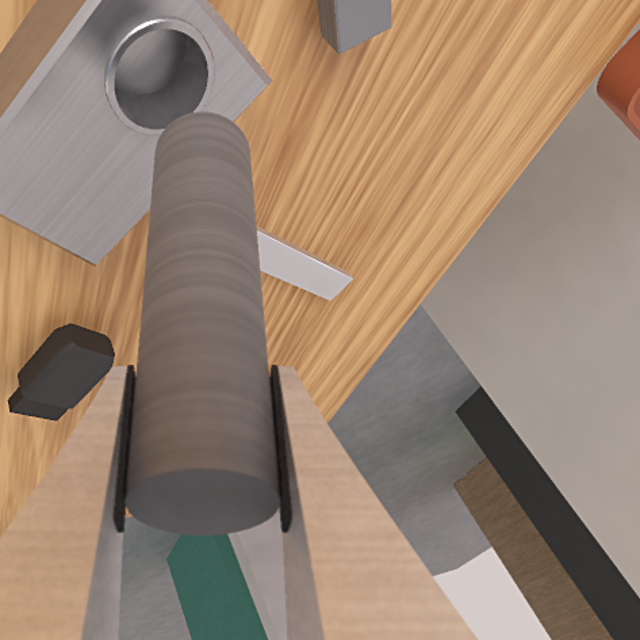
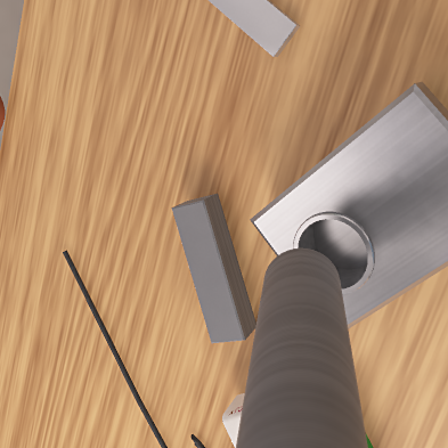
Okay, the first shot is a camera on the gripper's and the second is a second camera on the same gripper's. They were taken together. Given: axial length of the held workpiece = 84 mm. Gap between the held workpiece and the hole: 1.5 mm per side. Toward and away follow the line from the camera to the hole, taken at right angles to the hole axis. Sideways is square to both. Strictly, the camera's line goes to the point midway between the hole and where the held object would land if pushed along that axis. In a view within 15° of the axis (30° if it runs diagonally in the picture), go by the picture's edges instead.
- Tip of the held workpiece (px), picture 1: [202, 158]
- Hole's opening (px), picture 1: [162, 82]
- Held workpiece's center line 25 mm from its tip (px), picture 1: [202, 230]
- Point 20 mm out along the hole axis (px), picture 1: [187, 126]
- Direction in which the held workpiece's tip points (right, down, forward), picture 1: [0.00, -0.81, 0.58]
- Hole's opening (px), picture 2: [331, 254]
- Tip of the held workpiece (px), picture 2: [301, 284]
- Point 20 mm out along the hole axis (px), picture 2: [313, 277]
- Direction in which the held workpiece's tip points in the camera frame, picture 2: [0.07, -0.15, 0.99]
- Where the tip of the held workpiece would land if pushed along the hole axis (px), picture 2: [330, 248]
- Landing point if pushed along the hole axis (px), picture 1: [163, 90]

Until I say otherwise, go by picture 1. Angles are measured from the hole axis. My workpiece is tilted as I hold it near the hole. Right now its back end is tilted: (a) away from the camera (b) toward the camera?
b

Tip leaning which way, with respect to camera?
Away from the camera.

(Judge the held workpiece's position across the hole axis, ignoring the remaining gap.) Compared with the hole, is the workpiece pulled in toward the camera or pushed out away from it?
Pushed out

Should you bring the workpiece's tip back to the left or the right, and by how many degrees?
The left, 16.1°

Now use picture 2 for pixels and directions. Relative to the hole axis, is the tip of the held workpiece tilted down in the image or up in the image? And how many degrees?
Up, 1.9°
